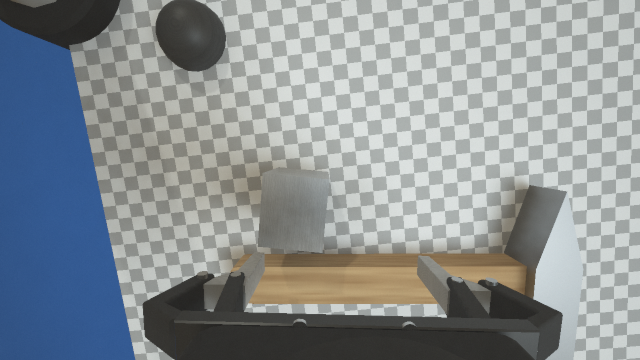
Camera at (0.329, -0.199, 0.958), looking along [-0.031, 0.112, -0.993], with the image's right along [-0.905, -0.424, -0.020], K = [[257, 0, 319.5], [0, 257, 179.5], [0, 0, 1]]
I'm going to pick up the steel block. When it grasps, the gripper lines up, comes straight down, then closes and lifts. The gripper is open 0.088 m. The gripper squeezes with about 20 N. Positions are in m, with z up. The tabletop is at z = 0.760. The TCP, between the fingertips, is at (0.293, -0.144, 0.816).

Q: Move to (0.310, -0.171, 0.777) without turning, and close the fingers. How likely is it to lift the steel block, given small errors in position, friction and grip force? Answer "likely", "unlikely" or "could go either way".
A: could go either way
